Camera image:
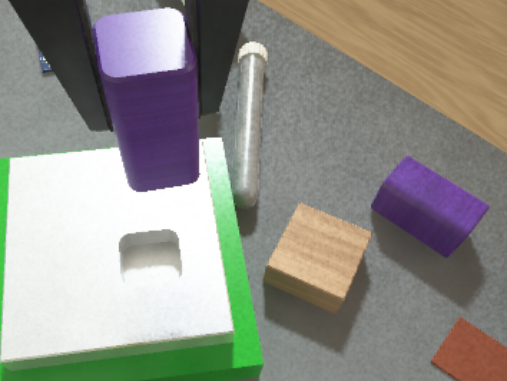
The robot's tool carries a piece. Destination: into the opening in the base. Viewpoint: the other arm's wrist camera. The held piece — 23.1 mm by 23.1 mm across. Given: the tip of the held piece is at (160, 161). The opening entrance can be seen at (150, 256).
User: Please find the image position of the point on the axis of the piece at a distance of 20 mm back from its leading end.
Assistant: (153, 114)
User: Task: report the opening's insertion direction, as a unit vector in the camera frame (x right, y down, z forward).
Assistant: [-0.02, 0.42, 0.91]
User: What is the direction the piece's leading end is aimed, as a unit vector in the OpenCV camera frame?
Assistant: [-0.02, 0.41, 0.91]
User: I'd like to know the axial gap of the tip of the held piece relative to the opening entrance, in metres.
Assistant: 0.043
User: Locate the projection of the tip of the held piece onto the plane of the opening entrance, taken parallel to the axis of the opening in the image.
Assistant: (170, 233)
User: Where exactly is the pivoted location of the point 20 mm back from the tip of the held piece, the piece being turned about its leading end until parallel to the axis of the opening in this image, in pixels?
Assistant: (154, 113)
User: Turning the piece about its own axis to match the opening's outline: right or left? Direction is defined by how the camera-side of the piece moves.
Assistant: left
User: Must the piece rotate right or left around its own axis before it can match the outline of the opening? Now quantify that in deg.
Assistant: 4 degrees left
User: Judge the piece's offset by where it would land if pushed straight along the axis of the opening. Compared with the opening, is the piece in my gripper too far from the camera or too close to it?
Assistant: It's too far from the camera.
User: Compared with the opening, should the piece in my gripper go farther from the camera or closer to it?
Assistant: It should go closer to the camera.
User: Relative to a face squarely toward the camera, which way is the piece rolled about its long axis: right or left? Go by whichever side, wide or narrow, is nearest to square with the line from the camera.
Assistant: right
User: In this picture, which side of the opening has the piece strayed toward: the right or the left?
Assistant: It has strayed toward the right.
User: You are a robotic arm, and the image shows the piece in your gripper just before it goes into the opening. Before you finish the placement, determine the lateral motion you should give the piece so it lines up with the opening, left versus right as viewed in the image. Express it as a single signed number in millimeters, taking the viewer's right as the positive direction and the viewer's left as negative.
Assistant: -10 mm
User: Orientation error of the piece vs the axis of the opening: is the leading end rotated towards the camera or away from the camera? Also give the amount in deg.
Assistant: 0 degrees
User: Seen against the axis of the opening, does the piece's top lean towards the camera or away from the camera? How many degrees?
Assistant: 0 degrees
